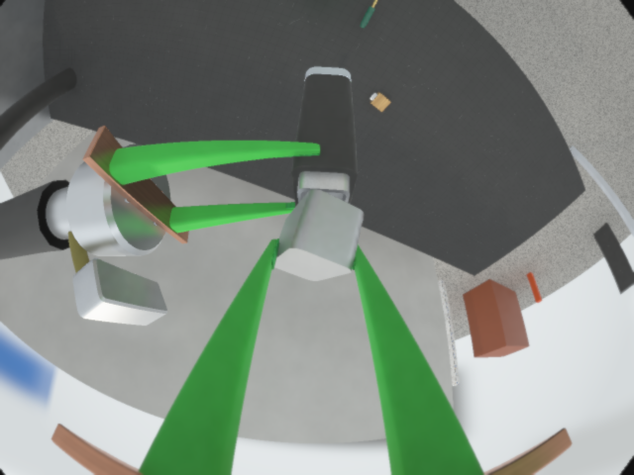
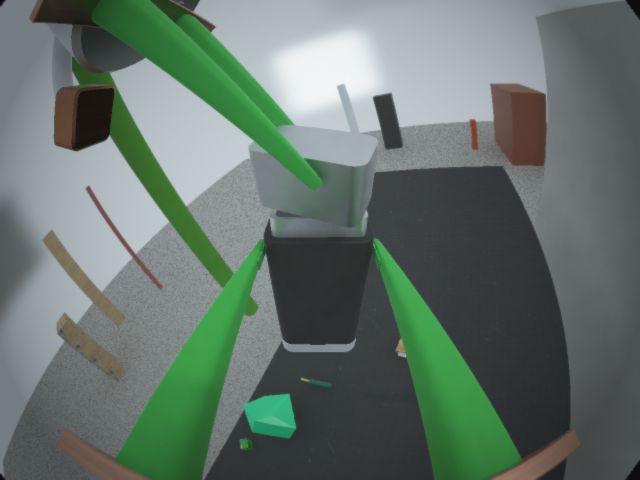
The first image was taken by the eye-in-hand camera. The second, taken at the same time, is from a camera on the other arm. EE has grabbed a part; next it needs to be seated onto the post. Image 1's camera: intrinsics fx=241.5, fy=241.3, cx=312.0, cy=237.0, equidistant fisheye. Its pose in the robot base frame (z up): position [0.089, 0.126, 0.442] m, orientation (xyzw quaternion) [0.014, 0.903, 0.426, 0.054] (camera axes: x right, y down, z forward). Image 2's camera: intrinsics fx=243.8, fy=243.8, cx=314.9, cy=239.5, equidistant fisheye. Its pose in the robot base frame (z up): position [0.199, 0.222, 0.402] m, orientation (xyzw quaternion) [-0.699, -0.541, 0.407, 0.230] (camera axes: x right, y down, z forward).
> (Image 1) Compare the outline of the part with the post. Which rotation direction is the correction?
Counterclockwise

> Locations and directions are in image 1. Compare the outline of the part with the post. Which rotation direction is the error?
Clockwise

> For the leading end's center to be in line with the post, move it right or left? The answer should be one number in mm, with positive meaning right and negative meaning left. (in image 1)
1

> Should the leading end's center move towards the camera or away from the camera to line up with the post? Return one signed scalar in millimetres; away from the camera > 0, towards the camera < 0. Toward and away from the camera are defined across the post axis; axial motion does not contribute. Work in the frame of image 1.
1

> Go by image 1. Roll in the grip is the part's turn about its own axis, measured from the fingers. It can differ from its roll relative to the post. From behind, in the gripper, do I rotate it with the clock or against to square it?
against

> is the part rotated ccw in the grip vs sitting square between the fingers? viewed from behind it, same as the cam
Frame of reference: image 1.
no

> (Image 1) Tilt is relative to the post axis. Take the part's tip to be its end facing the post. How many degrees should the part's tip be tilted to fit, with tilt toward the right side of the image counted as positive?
-12°

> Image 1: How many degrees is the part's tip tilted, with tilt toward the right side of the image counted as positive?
12°

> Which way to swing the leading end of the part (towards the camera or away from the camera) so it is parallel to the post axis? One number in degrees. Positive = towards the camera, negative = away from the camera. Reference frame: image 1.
1
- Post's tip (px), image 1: (322, 211)
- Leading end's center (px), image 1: (320, 217)
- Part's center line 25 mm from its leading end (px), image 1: (307, 262)
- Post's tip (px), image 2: (318, 205)
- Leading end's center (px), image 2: (315, 197)
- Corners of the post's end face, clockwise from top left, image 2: (276, 195), (360, 195), (369, 218), (268, 219)
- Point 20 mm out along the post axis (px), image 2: (318, 164)
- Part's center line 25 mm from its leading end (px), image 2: (313, 147)
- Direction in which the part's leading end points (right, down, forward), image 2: [0.03, 0.68, 0.73]
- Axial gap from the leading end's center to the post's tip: 5 mm
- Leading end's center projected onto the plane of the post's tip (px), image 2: (315, 206)
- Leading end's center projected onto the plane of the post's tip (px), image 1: (321, 209)

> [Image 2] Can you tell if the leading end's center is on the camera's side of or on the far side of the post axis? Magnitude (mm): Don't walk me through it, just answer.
Camera's side, 1 mm
